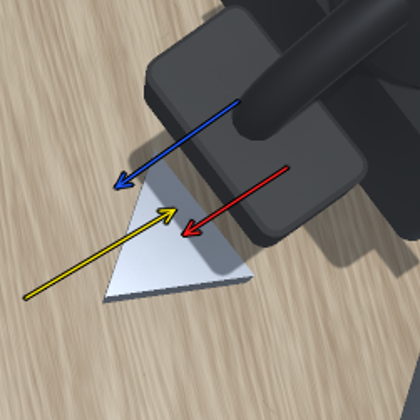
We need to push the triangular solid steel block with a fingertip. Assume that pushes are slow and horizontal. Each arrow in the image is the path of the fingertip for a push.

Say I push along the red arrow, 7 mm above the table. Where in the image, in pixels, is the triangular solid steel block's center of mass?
(168, 244)

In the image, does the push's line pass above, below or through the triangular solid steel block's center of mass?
Through it

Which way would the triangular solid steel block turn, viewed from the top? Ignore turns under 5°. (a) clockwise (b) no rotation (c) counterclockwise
b
